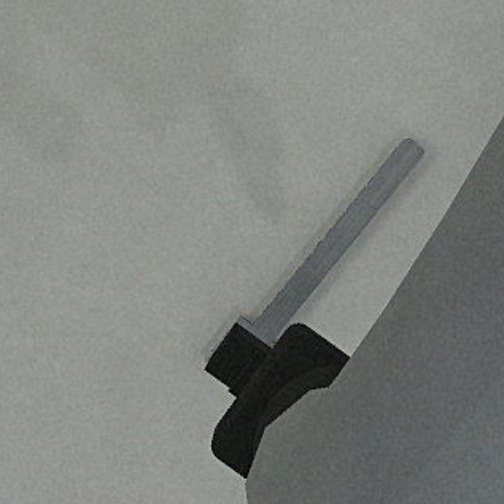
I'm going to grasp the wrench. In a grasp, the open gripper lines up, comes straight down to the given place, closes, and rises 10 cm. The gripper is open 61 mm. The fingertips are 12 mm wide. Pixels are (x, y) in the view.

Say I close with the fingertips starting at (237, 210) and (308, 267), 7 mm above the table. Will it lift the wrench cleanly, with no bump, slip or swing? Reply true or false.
false
